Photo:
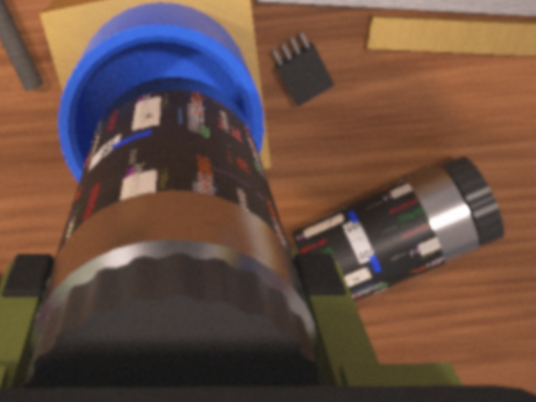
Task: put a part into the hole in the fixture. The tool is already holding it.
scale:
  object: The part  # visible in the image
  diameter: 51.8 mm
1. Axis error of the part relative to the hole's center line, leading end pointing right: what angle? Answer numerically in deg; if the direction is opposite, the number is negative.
0

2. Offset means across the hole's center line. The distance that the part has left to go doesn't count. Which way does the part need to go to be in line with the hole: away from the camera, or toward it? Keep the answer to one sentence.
It needs to go toward the camera.

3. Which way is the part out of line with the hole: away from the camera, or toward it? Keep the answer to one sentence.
It is out of line away from the camera.
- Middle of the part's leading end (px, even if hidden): (173, 156)
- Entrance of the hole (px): (161, 133)
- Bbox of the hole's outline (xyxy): [74, 43, 248, 211]
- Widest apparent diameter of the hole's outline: 174 px
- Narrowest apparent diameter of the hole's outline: 167 px
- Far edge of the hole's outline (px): (160, 211)
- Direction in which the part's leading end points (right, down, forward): [-0.01, -0.52, 0.85]
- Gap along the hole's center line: 10.6 mm
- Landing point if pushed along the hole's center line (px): (173, 144)
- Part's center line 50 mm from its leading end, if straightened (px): (173, 230)
